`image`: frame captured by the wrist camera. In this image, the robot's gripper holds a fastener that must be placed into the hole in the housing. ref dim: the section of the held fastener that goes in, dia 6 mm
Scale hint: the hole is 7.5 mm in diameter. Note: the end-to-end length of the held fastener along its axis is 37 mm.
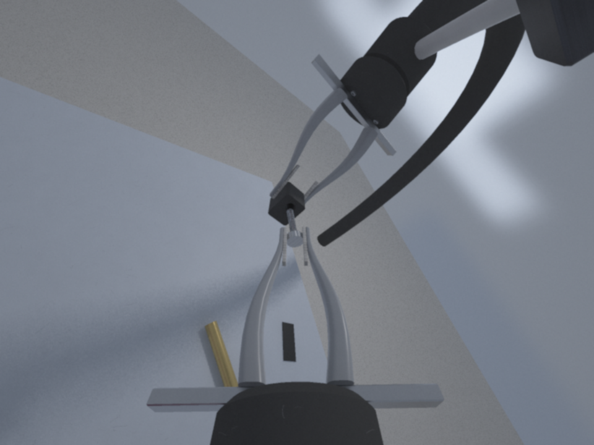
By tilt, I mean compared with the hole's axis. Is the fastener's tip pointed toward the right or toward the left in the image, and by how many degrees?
Toward the left, 8°

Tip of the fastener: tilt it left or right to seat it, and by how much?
Right by 8°

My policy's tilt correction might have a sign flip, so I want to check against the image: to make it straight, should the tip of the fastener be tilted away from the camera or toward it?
The tip should be tilted away from the camera.

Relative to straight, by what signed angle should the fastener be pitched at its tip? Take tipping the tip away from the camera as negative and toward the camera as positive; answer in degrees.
-8°

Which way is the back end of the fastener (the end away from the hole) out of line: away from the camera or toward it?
Away from the camera

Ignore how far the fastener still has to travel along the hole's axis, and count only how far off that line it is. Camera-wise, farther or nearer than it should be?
Farther
